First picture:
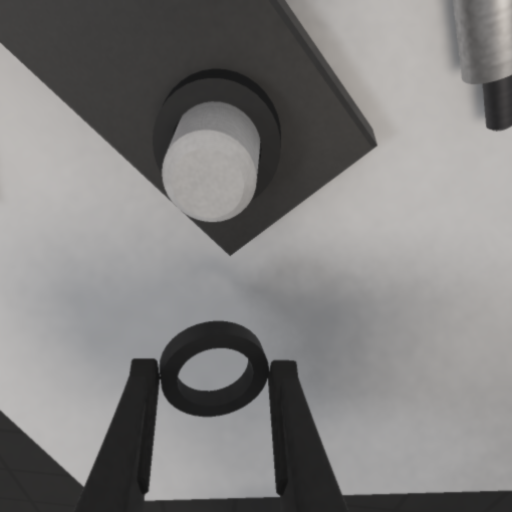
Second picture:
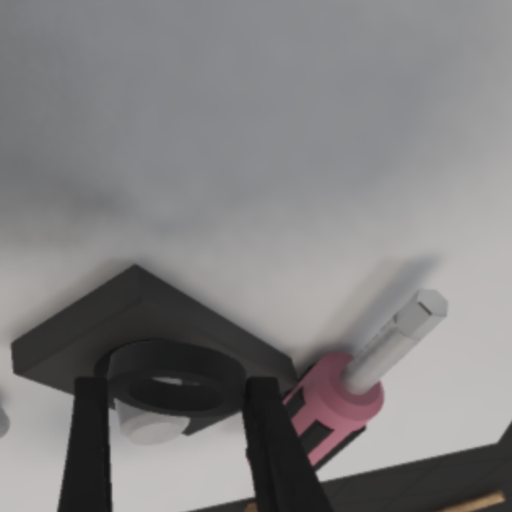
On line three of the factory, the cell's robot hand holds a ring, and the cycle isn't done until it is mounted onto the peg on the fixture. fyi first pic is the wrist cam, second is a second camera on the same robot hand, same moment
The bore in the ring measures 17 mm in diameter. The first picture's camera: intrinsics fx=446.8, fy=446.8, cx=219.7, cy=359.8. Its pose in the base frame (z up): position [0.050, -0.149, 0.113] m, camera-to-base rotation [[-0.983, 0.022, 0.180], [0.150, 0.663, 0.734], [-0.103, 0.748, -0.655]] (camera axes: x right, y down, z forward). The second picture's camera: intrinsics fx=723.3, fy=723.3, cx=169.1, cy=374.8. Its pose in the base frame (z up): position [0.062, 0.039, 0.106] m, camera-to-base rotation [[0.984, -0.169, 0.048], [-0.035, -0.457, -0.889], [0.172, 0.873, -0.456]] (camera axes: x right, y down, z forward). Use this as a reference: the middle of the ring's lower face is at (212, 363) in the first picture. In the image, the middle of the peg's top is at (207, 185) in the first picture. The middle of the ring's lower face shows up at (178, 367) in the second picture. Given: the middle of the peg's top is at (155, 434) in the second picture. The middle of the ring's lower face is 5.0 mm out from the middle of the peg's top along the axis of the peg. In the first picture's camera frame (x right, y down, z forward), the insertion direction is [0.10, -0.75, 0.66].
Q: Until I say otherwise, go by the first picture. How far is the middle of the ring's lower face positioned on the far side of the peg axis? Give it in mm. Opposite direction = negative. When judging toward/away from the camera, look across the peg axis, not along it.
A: +39.7
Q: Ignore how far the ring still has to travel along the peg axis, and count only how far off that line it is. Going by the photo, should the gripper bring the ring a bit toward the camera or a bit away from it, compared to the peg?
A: A bit toward the camera, 39.7 mm.
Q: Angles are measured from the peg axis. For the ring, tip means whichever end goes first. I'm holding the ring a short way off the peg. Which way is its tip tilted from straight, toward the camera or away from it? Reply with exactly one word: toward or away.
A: away
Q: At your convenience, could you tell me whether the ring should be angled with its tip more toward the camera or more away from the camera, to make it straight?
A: Toward
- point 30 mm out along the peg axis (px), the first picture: (178, 303)
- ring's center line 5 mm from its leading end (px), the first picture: (215, 378)
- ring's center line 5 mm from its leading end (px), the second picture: (175, 394)
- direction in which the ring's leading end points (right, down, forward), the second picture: [0.12, -0.93, 0.35]
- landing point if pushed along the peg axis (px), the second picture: (173, 343)
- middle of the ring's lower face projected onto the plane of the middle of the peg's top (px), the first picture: (214, 347)
